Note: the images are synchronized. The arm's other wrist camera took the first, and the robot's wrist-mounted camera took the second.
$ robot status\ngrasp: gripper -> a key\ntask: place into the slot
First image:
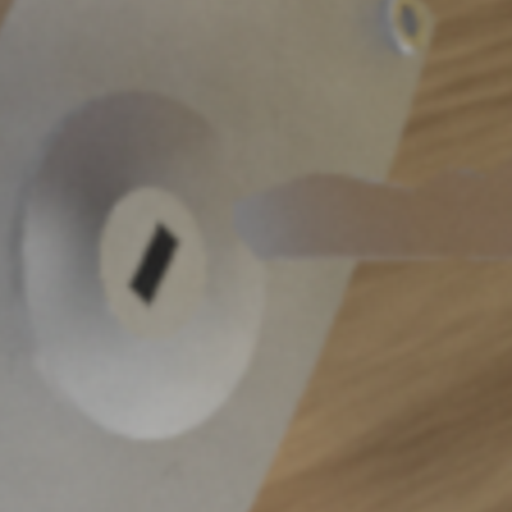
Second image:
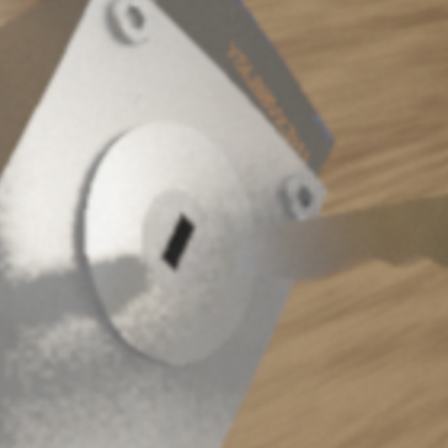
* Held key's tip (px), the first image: (244, 216)
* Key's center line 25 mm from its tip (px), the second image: (419, 238)
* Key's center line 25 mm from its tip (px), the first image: (487, 204)
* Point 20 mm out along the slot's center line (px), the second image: (294, 227)
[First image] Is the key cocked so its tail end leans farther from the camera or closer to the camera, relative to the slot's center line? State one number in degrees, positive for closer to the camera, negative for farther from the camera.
+1
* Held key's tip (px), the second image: (244, 262)
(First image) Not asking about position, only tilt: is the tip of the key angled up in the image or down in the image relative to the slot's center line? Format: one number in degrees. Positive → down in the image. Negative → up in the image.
-2
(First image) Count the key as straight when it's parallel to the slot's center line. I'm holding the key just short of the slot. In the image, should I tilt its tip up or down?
Down
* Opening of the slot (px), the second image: (178, 241)
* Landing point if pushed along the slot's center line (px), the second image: (179, 267)
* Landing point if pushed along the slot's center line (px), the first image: (152, 226)
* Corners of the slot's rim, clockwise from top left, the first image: (158, 218), (180, 241), (148, 309), (126, 287)
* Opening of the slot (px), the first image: (154, 263)
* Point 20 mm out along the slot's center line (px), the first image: (319, 252)
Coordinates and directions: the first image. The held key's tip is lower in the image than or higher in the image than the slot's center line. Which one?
Higher
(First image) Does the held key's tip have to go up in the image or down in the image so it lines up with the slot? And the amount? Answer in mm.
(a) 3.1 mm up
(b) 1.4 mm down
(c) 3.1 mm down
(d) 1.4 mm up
c
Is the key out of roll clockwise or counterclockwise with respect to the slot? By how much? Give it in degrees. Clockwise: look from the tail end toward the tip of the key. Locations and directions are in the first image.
Counterclockwise, 34°
